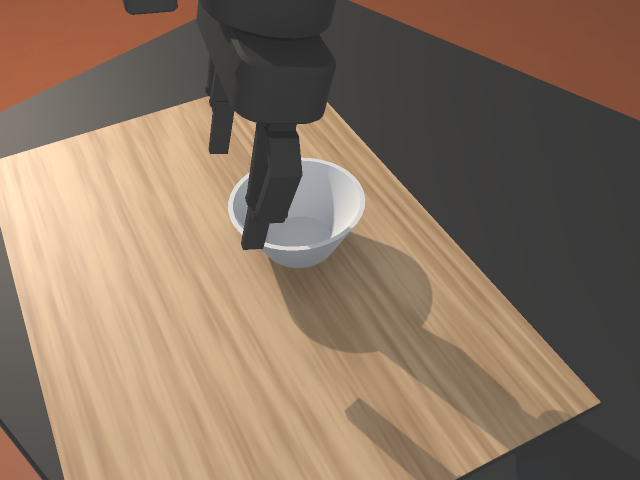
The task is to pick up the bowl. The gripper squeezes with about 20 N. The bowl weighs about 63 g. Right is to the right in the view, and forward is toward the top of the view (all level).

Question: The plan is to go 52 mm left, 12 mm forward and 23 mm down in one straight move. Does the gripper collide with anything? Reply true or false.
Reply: false
